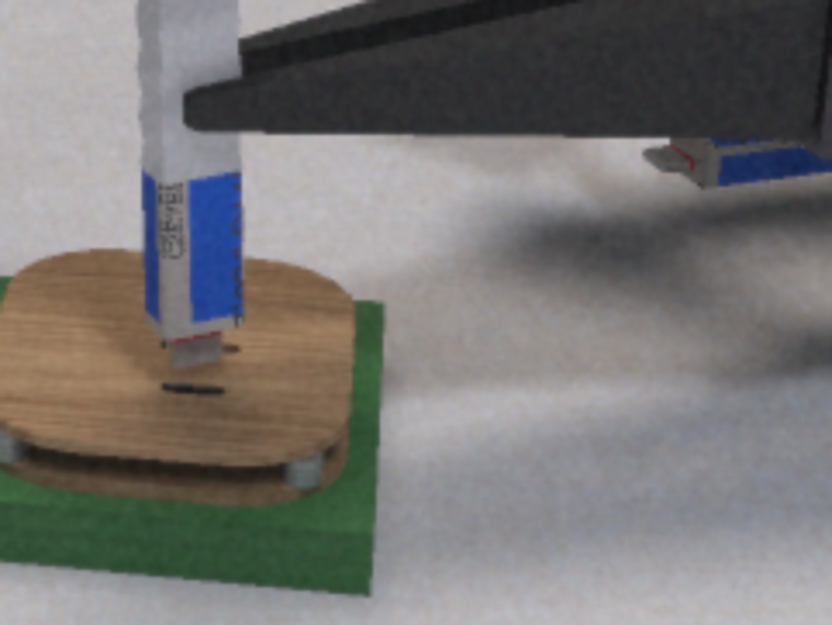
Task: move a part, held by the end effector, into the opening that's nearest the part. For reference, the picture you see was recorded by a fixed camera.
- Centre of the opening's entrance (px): [193, 389]
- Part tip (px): [195, 361]
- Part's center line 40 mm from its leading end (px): [189, 81]
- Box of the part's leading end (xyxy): [168, 354, 222, 368]
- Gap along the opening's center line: 2.4 mm
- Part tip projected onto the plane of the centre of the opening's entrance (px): [195, 377]
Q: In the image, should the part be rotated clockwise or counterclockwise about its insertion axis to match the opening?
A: clockwise
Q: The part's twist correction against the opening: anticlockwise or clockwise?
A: The twist correction is clockwise.
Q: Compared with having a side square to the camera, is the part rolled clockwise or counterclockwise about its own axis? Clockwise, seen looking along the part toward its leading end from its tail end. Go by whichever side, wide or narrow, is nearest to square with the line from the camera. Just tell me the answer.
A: Counterclockwise
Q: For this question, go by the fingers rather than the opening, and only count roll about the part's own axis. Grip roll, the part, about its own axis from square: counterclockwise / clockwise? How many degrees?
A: Unclear from this view: somewhere between 20° clockwise and 8° counterclockwise. A closer look or another angle would help.
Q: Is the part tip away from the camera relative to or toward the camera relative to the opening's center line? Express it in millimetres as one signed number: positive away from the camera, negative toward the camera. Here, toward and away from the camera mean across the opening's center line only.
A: 3.5
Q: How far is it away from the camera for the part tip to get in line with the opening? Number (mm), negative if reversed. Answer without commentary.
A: -3.5
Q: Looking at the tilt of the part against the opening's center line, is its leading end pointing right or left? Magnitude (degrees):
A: Right, 3°
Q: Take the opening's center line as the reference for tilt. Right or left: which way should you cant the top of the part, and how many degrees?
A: Right, 3 degrees
